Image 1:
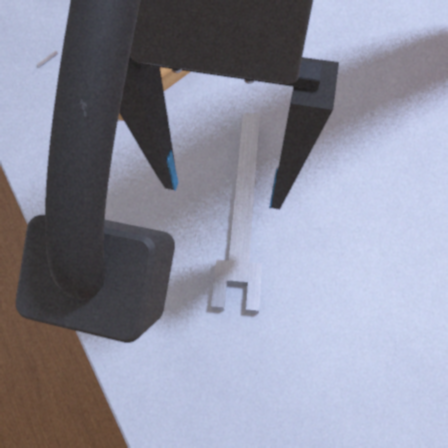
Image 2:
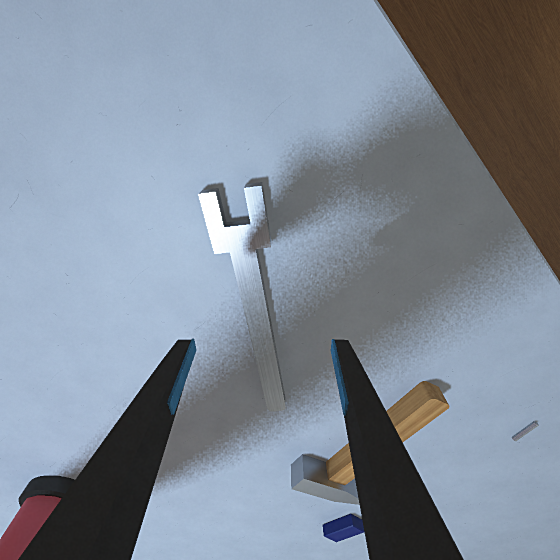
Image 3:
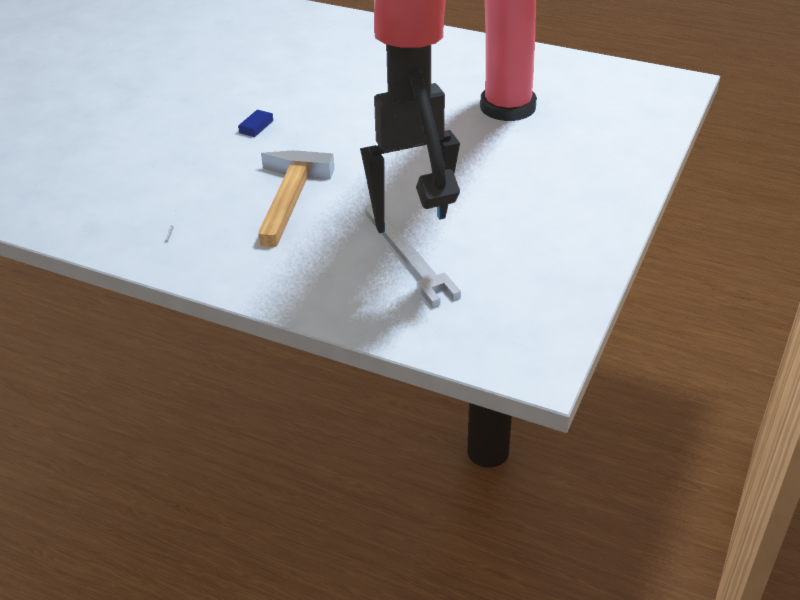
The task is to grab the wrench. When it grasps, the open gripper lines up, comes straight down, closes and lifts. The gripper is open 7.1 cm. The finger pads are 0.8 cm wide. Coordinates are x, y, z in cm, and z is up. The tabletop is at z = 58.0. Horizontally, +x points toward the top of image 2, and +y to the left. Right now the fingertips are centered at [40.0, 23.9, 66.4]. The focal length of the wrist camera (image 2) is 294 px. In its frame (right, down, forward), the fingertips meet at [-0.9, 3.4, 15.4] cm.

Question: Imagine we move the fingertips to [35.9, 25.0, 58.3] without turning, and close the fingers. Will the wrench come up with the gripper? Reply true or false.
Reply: true

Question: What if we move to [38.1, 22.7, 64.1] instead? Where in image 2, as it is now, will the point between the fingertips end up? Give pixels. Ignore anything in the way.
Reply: [285, 341]

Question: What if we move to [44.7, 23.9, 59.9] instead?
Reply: [267, 215]

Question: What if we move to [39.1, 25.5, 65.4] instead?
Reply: [237, 343]

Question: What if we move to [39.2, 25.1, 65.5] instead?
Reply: [243, 342]

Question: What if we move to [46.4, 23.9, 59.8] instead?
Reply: [266, 188]

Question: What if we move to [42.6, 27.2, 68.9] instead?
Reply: [177, 336]

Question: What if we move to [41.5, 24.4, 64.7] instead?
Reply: [255, 301]

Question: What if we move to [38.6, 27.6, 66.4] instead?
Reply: [196, 362]
